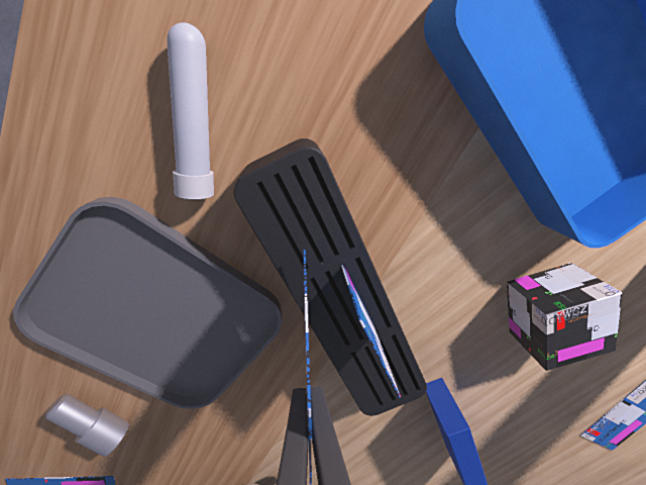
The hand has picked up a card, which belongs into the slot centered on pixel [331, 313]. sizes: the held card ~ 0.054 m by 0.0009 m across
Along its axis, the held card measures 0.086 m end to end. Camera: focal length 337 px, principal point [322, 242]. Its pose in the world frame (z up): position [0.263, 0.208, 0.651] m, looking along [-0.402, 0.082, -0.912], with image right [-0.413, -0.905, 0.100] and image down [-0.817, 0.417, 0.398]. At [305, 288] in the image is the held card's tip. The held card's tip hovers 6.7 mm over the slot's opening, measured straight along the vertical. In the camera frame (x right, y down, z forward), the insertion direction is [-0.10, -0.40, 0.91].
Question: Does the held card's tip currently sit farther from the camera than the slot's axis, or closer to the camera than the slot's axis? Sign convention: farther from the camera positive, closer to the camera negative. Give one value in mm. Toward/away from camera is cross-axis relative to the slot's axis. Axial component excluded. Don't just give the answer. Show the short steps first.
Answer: Tip at [305, 288], slot at [331, 313]
Gap along the axis ≈ 6.7 mm
Pushed straight in, it lands at [304, 282]
Its miss has a component of 34.6 px closer to the camera
Scale that way ≈ 1.41 px/mm
Offset = 34.6 / 1.41 = 24.5 mm
Answer: -24.5
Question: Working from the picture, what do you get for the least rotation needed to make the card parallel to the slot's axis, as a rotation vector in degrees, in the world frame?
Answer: [6, 9, 0]
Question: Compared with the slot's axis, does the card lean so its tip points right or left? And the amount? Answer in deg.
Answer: Right, 3°
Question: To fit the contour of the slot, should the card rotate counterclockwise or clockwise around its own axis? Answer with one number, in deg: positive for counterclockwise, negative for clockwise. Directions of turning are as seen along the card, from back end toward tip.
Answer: 24
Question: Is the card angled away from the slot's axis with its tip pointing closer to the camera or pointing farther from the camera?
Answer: Closer
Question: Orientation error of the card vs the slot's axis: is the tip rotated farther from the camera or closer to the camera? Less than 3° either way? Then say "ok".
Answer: Closer
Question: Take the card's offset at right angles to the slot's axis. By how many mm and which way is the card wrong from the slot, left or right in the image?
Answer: 12.8 mm left
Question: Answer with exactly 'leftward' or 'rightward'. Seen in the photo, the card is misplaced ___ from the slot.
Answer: leftward
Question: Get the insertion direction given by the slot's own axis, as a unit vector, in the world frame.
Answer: [0.00, 0.00, -1.00]
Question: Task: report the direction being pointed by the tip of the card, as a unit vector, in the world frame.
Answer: [0.15, -0.11, -0.98]
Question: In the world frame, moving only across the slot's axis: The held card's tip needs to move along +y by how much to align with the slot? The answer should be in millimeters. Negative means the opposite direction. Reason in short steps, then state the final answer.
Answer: Move right ≈ 12.8 mm, along [-0.30, -0.96, 0.00]
Move farther from the camera ≈ 24.5 mm, along [-0.96, 0.30, 0.00]
y: 12.8 × -0.96 + 24.5 × 0.3 = -4.9 mm
Answer: -4.9
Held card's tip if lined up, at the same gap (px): [332, 320]
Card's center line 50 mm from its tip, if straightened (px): [311, 349]
